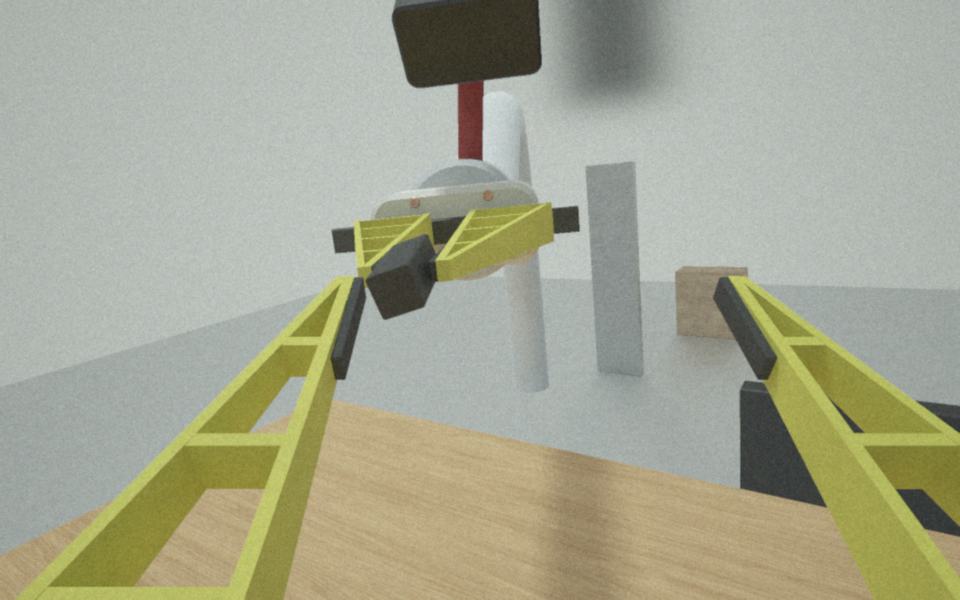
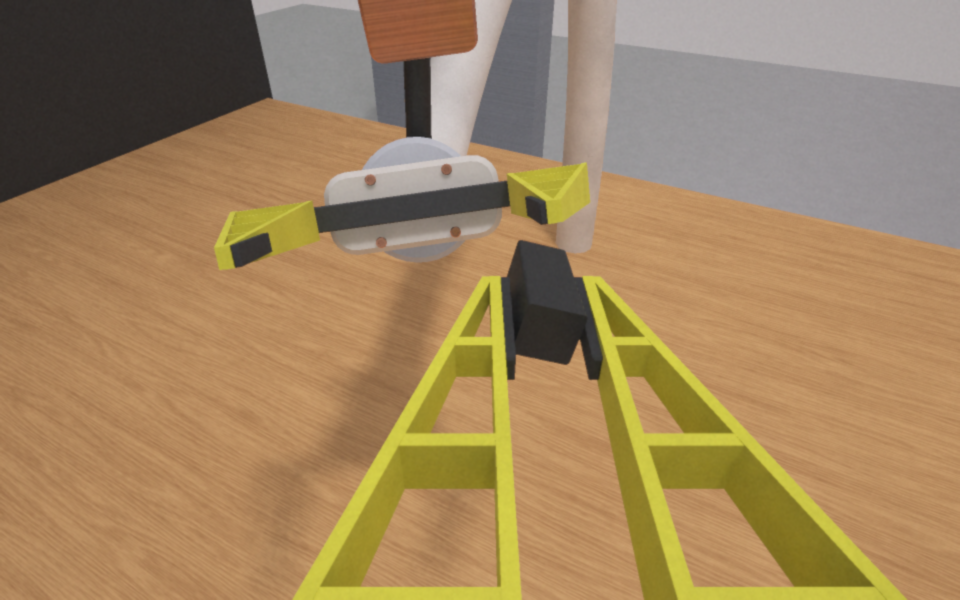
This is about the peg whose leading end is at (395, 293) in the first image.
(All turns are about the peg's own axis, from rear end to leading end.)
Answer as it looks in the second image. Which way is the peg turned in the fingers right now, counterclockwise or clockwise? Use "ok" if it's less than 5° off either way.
Clockwise
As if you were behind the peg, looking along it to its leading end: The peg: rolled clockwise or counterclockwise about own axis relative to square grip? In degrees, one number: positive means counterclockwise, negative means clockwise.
-14
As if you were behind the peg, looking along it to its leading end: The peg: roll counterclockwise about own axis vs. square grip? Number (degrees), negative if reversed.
-14
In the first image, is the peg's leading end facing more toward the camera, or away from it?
Toward
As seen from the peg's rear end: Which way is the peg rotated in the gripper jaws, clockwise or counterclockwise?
Clockwise
